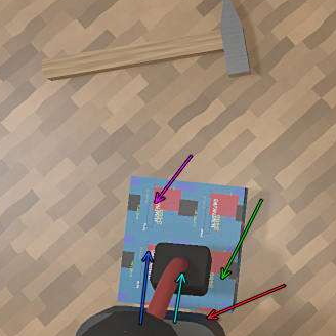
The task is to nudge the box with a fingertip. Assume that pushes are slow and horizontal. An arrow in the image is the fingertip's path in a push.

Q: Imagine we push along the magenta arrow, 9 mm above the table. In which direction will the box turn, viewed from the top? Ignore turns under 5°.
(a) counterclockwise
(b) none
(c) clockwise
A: a
